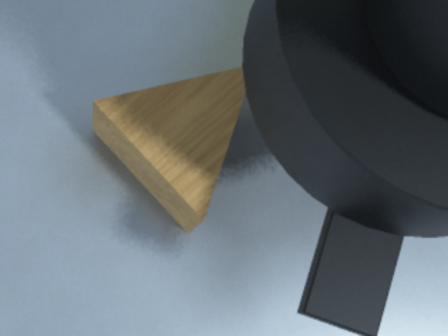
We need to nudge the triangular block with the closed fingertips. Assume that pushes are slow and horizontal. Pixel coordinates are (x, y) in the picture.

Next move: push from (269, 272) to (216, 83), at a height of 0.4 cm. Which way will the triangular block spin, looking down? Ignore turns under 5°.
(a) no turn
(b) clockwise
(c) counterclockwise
c
